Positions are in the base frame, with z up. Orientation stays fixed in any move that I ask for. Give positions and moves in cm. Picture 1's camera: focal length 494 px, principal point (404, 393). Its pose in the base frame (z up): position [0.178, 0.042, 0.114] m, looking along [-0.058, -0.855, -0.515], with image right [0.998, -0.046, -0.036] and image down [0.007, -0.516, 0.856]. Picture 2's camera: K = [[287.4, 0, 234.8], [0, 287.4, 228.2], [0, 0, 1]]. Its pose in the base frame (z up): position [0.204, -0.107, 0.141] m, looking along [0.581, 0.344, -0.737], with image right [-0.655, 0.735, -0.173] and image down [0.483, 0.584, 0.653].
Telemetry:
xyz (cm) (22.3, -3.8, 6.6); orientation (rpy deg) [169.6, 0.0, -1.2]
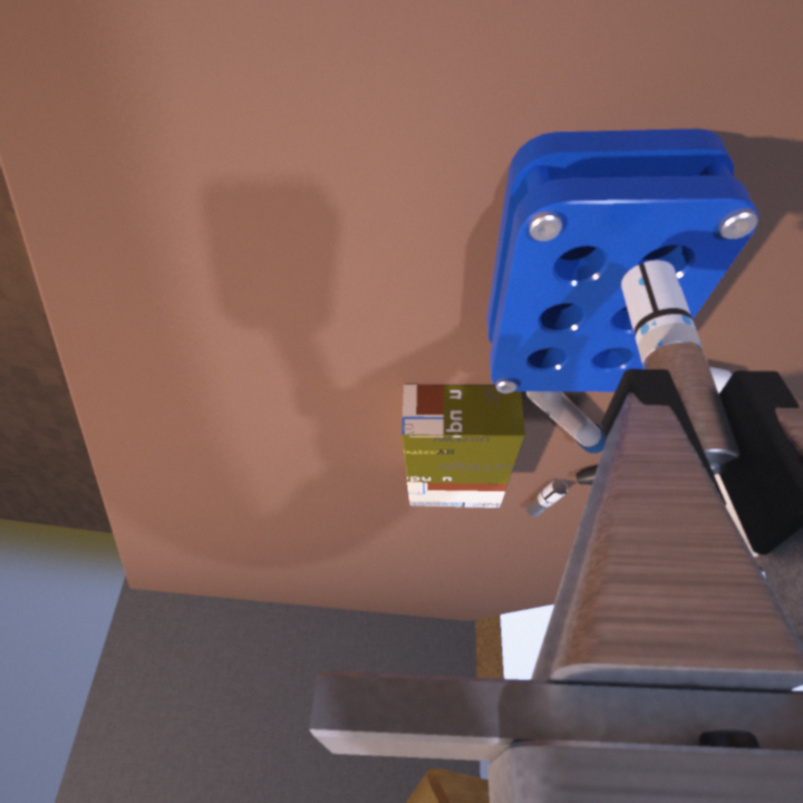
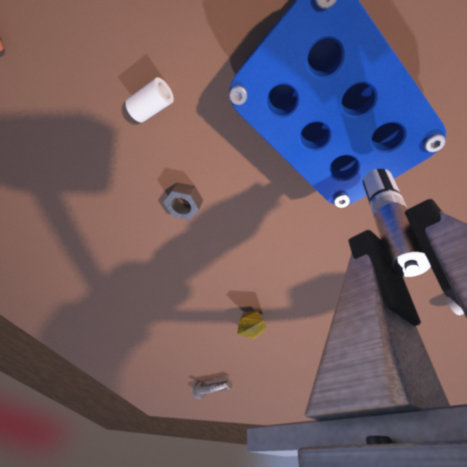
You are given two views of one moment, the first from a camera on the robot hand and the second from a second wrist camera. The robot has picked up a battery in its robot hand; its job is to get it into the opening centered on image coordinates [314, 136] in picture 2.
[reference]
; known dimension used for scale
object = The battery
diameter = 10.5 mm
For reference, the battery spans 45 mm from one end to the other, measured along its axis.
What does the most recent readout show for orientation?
[169.6, 0.0, -1.2]

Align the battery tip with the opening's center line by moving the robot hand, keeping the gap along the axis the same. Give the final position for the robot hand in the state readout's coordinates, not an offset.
(23.2, -6.4, 6.6)
